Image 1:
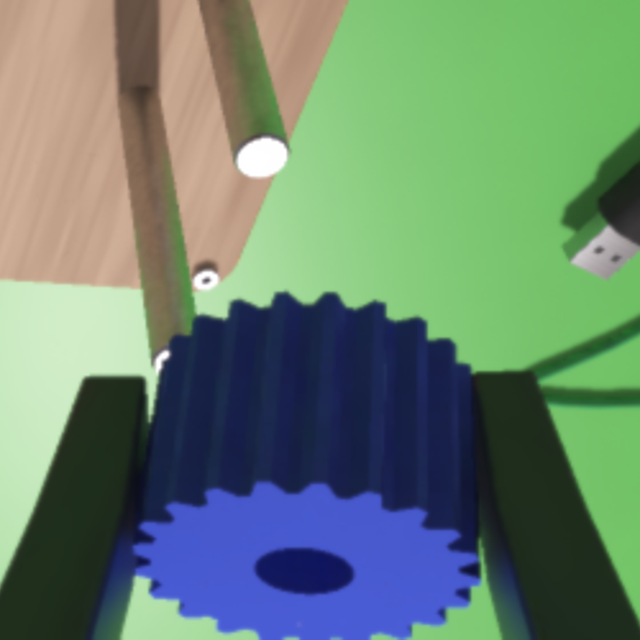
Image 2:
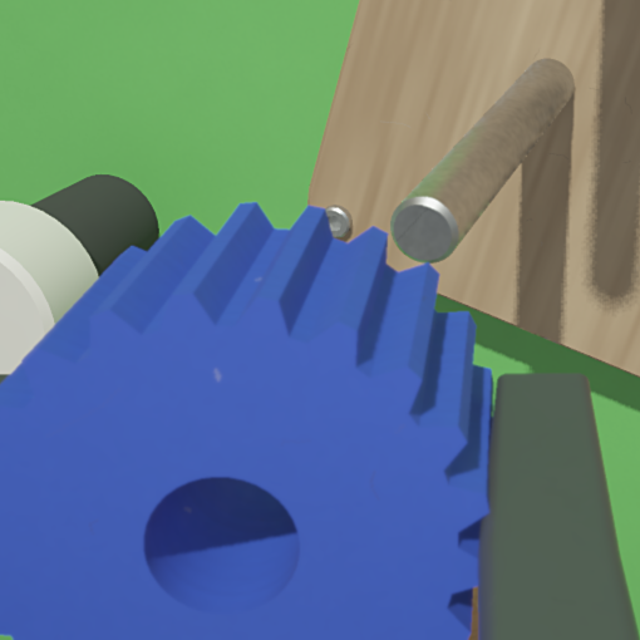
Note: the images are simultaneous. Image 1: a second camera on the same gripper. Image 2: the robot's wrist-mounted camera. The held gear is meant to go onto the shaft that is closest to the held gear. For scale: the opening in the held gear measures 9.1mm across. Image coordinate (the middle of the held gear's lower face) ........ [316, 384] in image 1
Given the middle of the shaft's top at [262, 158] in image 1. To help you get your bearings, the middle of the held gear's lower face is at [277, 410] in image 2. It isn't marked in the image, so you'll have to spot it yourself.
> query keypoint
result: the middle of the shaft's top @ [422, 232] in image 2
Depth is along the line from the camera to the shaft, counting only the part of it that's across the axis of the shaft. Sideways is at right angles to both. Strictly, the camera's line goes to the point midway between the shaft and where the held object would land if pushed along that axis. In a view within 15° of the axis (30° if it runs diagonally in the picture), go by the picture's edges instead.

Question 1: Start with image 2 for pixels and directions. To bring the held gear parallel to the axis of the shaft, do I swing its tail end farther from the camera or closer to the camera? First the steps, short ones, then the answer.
Leading end at [277, 410]
10 mm back along its center line: [250, 477]
If it were straight, that would be at [211, 488]
The difference has a component of 28.8 px closer to the camera
At about 11.84 px/mm, that's 28.8 / 11.84 = 2.4 mm
Its tail end leans asin(2.4 / 10) = 14° that way, so its leading end points farther from the camera
Final answer: Farther
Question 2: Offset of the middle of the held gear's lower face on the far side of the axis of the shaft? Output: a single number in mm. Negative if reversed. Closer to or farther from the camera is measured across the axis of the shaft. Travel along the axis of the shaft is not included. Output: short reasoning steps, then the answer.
Image 2: leading end at [277, 410], shaft at [422, 232]
Image 1: leading end at [316, 384], shaft at [262, 158]
Let g be the gap along the axis, d the offset away from image 2's camera, and s the offset to the right in image 2
s ≈ 0.4 mm
In image 2 it looks 16.5 mm out along the axis: 0.5 g + 0.86 d = 16.5
In image 1 it looks 22.9 mm out along the axis: 0.71 g - 0.47 d - 0.52 s = 22.9
Solving: g = 32.7 mm, d = 0.2 mm
Final answer: +0.2
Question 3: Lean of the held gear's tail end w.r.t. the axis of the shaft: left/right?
Right
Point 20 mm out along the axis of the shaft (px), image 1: [294, 288]
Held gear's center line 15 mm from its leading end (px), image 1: [306, 533]
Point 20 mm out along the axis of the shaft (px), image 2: [342, 327]
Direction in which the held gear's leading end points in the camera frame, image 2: [-0.06, -0.24, 0.97]
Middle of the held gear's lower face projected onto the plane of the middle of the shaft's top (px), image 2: [424, 236]
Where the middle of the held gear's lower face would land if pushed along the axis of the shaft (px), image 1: [260, 156]
